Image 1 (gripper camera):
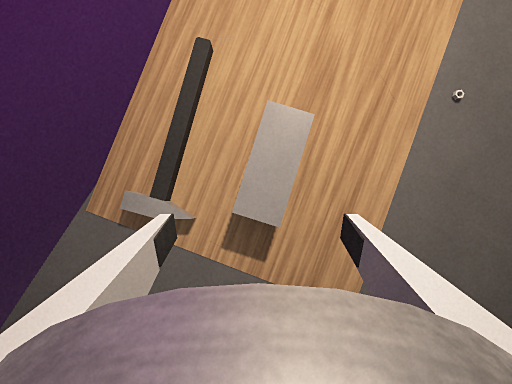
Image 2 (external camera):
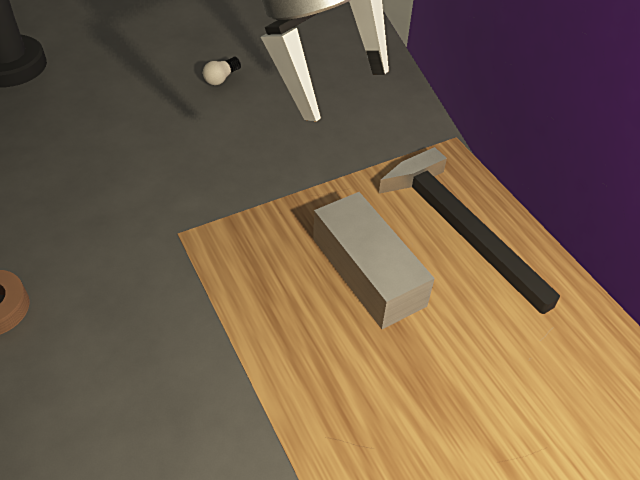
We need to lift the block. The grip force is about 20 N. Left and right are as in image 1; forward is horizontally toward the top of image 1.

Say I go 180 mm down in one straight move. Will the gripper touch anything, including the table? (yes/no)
yes
